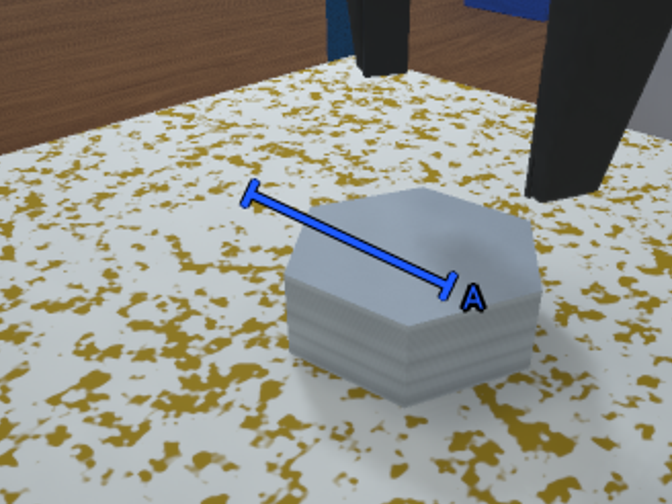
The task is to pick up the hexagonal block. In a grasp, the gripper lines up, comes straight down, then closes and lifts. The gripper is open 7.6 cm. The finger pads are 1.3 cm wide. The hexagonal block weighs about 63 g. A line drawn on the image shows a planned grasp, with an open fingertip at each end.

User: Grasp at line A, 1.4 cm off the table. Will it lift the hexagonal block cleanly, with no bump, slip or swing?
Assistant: No.
